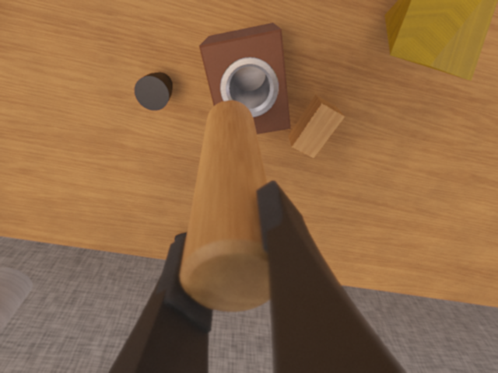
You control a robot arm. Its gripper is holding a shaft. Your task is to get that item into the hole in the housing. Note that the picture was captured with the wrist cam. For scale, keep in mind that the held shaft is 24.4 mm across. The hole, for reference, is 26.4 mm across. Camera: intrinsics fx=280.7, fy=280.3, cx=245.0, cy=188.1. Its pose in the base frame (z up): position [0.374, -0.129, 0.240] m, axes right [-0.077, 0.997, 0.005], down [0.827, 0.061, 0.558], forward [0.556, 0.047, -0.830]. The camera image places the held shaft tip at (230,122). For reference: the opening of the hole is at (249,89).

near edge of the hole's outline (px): (250,67)
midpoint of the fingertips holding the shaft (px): (234,230)
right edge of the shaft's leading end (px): (249,122)
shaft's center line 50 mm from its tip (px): (231,169)
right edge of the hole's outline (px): (270,90)
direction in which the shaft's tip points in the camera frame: [-0.05, -0.55, 0.83]
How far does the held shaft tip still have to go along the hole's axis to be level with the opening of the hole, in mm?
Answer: Can't tell exactly from nearly end-on: probably 26 to 46 mm. A look from the side would settle it.
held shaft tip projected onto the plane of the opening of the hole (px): (232,99)
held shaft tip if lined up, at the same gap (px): (250,110)
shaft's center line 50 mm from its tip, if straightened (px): (225,170)
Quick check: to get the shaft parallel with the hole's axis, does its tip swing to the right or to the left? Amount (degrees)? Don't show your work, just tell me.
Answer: right, 3°
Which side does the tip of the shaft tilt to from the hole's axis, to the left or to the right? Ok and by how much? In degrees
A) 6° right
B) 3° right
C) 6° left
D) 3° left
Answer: D
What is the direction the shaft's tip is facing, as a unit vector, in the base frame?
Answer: [0.01, -0.05, -1.00]
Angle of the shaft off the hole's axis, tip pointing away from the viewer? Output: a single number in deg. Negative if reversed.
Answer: 0
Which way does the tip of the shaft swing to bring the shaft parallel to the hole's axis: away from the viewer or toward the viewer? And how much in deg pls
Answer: 0°
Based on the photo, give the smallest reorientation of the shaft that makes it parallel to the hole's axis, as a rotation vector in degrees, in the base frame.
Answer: [3, 0, 0]
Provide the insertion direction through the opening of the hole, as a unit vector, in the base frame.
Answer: [0.00, 0.00, -1.00]
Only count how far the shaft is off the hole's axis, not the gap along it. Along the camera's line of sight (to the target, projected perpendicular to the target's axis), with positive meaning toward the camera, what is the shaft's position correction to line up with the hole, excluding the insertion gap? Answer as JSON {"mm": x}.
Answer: {"mm": 6.9}
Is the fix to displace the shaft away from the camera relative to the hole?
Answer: No
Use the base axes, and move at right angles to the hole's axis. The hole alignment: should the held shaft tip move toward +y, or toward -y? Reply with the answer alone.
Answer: +y
